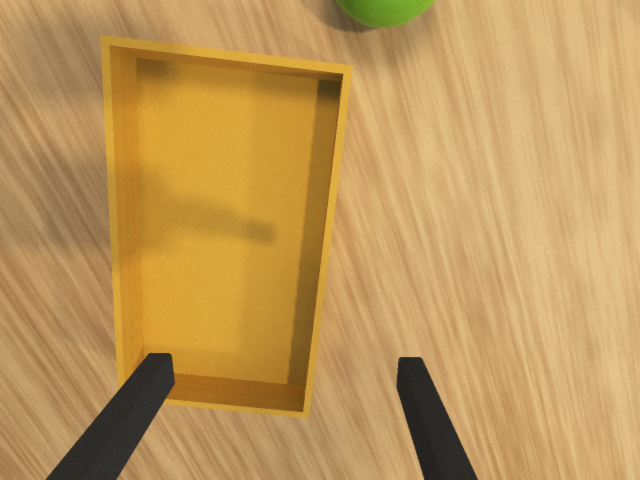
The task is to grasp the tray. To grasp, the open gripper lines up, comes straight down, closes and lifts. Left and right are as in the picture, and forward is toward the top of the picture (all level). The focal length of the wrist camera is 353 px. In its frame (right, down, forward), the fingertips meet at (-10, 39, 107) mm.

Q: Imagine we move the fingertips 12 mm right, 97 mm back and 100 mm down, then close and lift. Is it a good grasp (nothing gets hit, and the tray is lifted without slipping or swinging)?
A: No

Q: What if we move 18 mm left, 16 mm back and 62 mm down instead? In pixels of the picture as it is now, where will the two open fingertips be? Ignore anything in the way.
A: (192, 316) and (330, 318)

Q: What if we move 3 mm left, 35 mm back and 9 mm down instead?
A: (188, 437) and (377, 440)

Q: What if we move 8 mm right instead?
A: (202, 366) and (423, 369)

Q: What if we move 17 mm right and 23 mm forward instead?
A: (227, 295) and (461, 299)

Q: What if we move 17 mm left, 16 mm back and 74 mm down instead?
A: (204, 305) and (333, 307)

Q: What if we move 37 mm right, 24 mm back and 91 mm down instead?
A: (308, 305) and (426, 307)

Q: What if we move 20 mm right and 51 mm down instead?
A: (267, 296) and (418, 298)
